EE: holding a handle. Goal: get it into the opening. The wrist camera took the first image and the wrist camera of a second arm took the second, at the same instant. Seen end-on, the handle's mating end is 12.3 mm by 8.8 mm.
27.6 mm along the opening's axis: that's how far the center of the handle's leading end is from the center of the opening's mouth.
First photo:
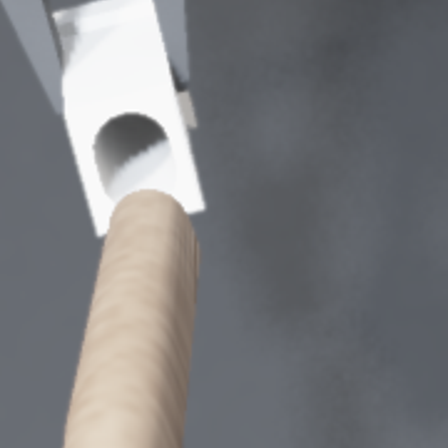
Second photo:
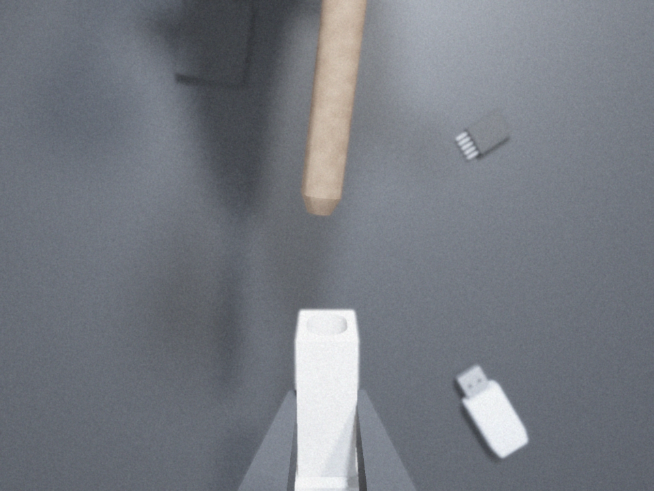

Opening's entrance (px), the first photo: (134, 161)
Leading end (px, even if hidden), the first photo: (157, 224)
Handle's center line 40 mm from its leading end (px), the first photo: (130, 401)
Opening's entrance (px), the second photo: (326, 323)
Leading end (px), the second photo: (318, 212)
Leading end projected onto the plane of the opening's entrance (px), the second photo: (319, 326)
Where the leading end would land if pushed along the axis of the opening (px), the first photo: (146, 147)
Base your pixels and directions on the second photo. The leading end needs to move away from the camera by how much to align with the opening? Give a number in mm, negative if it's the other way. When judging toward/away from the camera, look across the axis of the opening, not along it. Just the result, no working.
1.5
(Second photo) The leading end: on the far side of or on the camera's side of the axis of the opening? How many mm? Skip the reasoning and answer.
Camera's side, 1.5 mm
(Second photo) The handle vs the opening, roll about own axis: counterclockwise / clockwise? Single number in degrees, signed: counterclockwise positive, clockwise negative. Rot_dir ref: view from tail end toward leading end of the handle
6
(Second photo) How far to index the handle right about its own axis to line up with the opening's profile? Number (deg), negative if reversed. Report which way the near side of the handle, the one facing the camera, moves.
-6
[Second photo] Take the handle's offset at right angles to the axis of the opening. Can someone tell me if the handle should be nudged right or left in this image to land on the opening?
It should be nudged right.
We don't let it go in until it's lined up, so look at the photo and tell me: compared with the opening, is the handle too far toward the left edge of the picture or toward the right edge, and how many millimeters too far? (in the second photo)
Toward the left edge, 1.8 mm
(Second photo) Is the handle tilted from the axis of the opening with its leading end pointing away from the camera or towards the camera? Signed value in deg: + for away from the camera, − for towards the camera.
-1
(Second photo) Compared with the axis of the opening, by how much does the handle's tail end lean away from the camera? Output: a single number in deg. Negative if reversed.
1
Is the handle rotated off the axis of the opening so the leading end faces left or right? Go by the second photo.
Left
